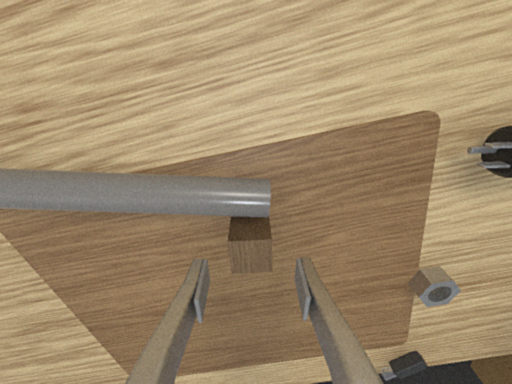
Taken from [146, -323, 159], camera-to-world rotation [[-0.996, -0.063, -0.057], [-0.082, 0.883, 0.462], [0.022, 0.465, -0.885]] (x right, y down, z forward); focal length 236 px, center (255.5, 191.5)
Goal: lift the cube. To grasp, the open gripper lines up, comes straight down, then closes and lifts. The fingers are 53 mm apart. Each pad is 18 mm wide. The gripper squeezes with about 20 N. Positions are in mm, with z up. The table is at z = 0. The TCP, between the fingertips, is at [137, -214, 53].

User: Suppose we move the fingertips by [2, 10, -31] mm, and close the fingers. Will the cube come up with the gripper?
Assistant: Yes
